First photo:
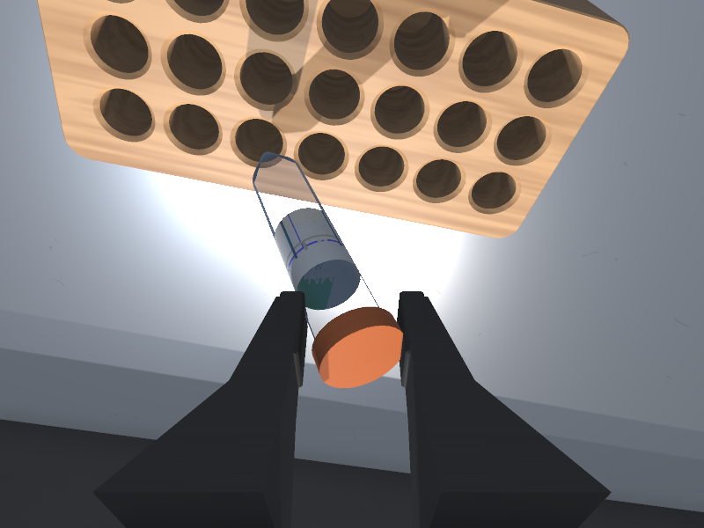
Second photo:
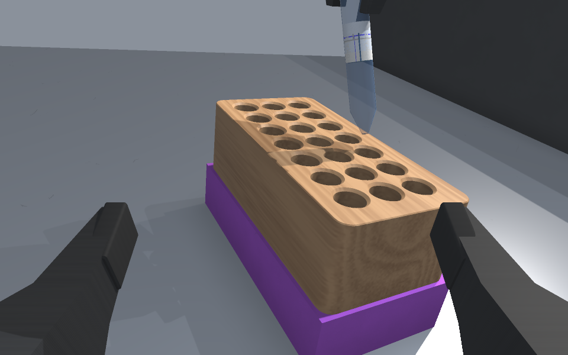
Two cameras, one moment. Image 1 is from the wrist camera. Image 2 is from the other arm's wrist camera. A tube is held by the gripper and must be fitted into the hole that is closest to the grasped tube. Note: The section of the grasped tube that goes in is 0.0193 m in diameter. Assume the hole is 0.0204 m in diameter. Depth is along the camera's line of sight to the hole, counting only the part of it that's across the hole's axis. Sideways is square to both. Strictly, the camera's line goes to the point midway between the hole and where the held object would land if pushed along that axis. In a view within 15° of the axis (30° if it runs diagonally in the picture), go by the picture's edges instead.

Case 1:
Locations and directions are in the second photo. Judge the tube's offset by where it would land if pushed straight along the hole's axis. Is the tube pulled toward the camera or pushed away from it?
pushed
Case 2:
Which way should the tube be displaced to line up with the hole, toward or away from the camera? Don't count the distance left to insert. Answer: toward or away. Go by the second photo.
toward
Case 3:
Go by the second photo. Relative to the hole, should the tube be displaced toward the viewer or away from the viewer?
Toward the viewer
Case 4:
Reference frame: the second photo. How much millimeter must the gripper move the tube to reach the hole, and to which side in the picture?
4.7 mm to the right
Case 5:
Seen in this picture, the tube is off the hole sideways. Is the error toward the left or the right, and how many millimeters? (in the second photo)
Toward the left, 4.7 mm
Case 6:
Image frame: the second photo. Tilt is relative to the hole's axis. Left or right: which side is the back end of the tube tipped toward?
Left
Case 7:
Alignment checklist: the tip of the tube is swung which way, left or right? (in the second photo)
right
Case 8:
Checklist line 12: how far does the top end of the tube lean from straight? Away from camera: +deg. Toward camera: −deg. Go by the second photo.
12°
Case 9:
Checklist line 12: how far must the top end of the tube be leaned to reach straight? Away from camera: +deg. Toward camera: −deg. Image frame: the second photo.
-12°
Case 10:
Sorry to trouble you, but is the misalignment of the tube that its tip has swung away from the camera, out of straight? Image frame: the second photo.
No
